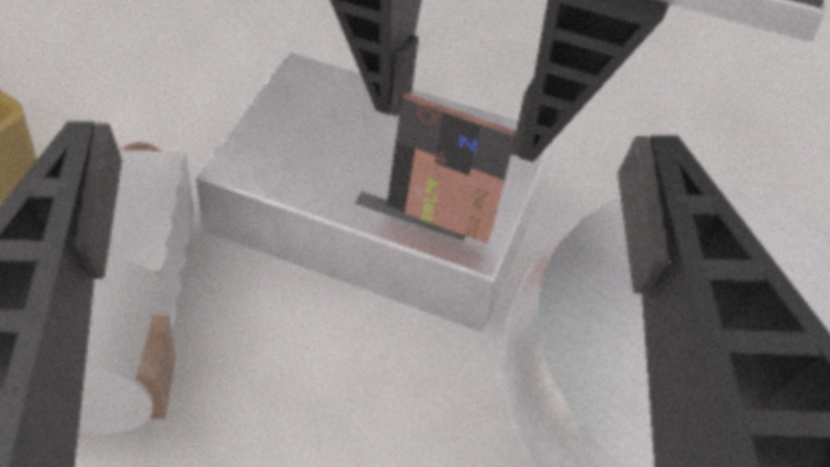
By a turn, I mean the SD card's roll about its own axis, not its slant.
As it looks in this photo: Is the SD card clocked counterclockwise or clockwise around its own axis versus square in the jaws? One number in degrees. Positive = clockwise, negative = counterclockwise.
0.0
